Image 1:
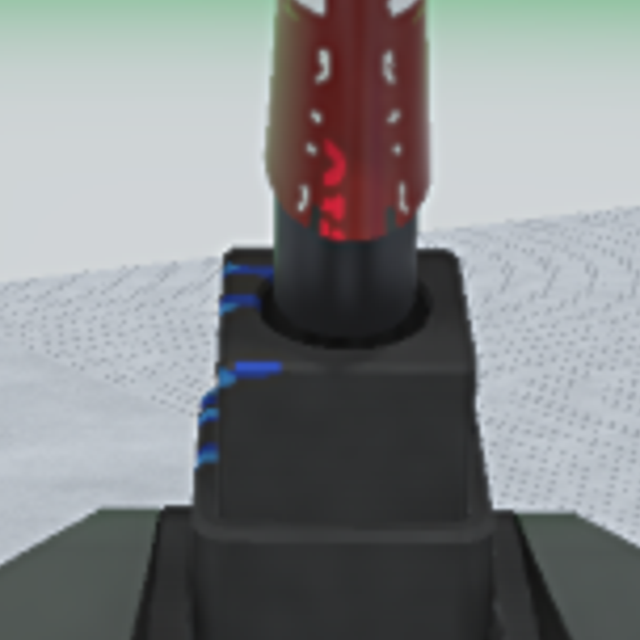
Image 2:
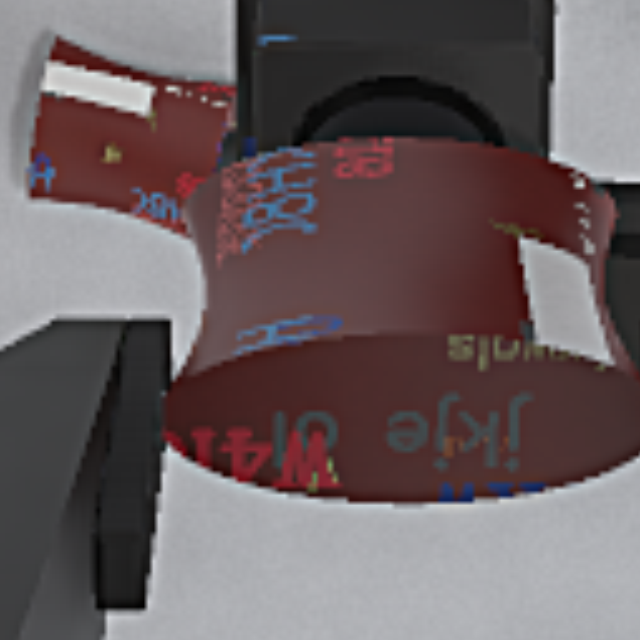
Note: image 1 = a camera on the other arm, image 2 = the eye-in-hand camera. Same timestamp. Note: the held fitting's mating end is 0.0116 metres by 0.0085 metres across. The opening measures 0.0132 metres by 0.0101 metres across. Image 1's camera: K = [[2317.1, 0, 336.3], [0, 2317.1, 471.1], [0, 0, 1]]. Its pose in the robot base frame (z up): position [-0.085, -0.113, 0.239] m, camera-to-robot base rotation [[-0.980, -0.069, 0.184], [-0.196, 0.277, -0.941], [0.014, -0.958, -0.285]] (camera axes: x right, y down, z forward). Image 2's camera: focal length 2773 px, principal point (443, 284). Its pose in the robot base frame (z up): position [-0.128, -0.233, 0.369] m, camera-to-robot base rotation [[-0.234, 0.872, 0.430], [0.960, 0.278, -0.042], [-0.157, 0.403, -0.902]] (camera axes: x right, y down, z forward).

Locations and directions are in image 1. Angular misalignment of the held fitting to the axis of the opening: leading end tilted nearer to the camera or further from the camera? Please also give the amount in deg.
0°
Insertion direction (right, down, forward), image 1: [-0.02, 0.89, 0.46]
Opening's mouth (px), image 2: (397, 157)
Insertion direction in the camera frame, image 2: [-0.04, -0.41, 0.91]
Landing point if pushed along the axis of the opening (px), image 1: (344, 301)
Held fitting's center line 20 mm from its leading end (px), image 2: (404, 290)
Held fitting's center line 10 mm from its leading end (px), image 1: (348, 139)
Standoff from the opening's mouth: 0.1 mm
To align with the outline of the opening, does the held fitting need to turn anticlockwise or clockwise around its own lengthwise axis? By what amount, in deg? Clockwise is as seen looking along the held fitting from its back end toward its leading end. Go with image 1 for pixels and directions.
0°
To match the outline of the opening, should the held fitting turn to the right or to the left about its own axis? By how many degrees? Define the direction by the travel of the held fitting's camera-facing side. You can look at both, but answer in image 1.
0°
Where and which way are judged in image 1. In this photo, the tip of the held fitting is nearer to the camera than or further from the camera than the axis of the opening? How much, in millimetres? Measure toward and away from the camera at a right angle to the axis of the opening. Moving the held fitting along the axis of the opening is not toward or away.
0.0 mm
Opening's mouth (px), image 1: (344, 301)
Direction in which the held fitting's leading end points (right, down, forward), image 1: [-0.02, 0.89, 0.46]
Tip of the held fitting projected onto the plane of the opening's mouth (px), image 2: (397, 157)
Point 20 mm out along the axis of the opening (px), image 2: (404, 289)
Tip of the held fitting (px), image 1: (344, 299)
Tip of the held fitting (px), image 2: (397, 158)
